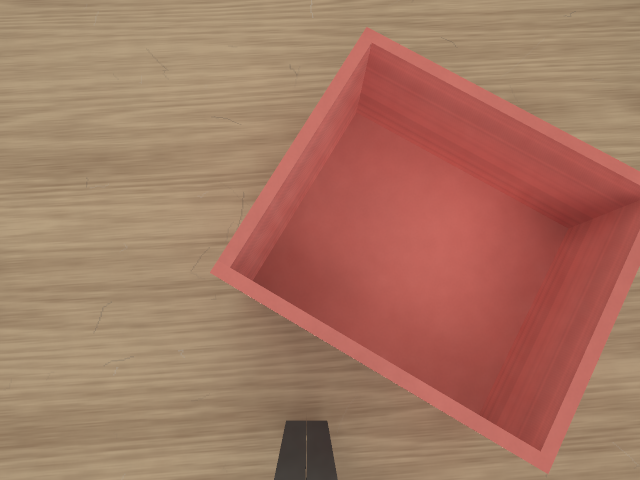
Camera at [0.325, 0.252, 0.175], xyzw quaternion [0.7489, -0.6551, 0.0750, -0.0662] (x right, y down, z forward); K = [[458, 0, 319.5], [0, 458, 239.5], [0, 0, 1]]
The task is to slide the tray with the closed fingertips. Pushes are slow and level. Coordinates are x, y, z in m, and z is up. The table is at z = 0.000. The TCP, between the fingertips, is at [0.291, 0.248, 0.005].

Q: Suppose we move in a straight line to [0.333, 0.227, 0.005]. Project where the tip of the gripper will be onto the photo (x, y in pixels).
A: [379, 319]

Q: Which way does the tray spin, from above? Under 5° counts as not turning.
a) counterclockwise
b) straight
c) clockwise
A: b
